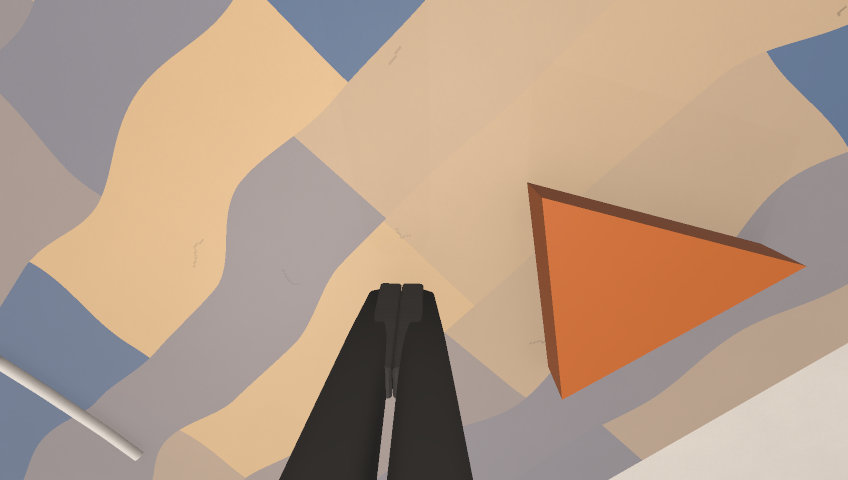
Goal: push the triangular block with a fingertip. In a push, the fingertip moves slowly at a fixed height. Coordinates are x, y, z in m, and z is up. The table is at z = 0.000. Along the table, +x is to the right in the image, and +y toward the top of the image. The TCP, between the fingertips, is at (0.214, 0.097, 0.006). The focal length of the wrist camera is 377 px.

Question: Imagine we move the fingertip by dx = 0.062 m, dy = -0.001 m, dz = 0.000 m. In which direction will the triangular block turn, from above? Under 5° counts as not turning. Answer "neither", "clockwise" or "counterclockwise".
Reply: counterclockwise

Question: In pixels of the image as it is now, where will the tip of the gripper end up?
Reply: (640, 297)

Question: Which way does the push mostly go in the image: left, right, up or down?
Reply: right

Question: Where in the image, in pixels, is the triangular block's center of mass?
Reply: (621, 283)
